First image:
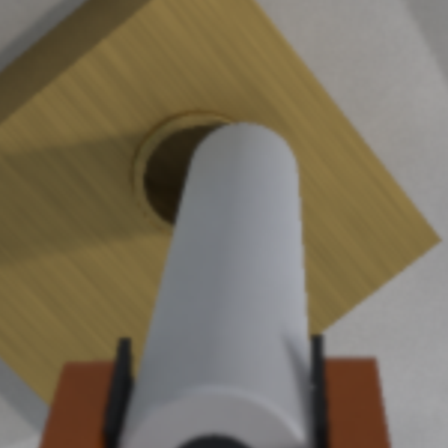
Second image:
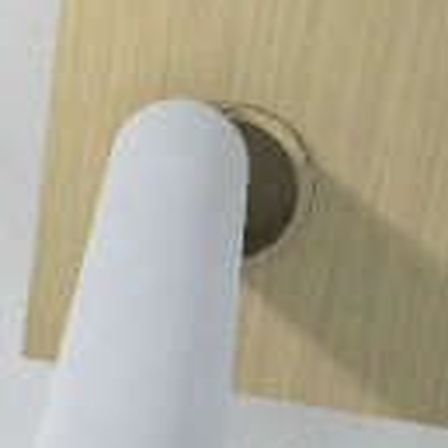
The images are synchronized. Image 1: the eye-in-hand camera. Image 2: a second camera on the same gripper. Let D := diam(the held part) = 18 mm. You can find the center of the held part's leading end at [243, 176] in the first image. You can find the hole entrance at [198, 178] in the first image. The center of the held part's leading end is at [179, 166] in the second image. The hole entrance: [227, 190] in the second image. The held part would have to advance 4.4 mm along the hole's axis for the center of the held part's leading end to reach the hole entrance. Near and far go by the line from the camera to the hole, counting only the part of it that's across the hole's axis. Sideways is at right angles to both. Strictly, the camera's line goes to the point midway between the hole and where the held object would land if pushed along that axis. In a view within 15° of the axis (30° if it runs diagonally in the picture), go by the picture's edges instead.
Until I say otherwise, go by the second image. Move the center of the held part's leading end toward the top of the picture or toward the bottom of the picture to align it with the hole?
Down
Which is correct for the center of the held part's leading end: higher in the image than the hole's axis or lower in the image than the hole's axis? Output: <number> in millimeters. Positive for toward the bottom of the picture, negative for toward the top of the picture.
-3.7
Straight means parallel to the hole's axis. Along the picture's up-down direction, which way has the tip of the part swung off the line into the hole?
Upward
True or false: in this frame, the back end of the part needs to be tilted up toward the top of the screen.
True
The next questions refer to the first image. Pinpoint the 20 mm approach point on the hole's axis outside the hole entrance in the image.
[220, 223]
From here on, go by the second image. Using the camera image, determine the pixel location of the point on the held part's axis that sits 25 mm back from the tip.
[165, 248]
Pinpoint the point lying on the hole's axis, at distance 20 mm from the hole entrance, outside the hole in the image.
[211, 216]
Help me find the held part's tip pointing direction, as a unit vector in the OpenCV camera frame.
[0.09, -0.55, 0.83]
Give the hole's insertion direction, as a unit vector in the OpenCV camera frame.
[0.15, -0.32, 0.93]
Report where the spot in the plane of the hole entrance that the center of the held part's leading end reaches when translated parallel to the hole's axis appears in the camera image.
[183, 161]
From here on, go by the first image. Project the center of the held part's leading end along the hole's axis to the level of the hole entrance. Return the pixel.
[238, 167]
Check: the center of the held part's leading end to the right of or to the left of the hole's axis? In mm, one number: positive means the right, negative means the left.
6.8
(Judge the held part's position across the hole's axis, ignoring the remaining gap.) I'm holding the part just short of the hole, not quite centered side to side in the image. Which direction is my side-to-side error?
Rightward.
